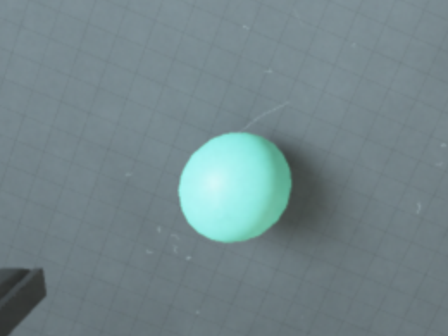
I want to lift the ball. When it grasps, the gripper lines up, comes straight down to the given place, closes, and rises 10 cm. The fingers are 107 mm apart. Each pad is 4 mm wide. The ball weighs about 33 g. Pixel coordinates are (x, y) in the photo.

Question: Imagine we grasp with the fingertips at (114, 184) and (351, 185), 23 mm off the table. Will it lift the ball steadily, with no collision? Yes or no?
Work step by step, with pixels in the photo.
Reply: Way in: clear.
The fingers overlap it by 24 mm from their tips.
Width at the pads: 47 mm
Once gripped, the pads press on it head-on.
Weight: about 33 g
Center of mass: (236, 186), 1 mm horizontally from the middle of where it's gripped
The pads can hold that.
Answer: Yes
